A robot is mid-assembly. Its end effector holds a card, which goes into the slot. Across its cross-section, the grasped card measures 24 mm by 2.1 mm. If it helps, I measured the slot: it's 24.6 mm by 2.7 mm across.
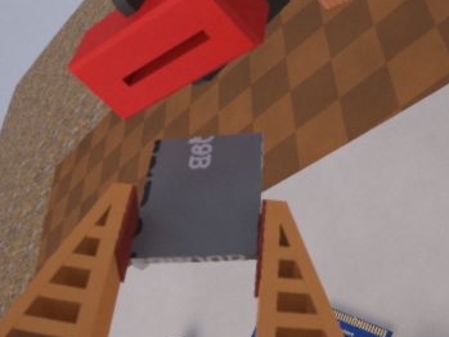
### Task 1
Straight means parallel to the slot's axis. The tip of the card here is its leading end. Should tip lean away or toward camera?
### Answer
toward
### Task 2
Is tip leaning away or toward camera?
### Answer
away
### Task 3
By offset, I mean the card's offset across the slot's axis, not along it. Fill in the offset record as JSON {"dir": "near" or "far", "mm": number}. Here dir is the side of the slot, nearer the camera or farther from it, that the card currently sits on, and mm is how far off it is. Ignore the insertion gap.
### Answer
{"dir": "far", "mm": 11.0}
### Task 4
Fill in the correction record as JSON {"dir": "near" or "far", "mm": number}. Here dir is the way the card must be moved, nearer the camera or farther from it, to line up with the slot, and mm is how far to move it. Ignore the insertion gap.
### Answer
{"dir": "near", "mm": 11.0}
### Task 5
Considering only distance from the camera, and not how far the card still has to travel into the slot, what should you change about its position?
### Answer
Move it closer to the camera
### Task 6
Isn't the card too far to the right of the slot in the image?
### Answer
Yes
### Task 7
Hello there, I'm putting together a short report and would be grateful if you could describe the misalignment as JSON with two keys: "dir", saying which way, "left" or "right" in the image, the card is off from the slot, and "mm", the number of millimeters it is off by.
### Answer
{"dir": "right", "mm": 13.9}
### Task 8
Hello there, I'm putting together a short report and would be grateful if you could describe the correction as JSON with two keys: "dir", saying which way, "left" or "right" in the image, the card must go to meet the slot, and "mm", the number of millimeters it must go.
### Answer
{"dir": "left", "mm": 13.9}
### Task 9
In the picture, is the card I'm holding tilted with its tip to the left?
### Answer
Yes
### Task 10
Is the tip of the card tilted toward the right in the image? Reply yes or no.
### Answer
no
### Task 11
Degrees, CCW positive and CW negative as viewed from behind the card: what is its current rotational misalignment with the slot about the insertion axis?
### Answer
-29.1°
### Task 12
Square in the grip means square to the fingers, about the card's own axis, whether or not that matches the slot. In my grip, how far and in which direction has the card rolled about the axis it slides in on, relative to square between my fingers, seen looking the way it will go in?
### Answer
12.3° counterclockwise
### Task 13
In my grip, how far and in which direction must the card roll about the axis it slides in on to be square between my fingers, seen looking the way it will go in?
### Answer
12.3° clockwise
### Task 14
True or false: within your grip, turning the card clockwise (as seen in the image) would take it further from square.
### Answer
False
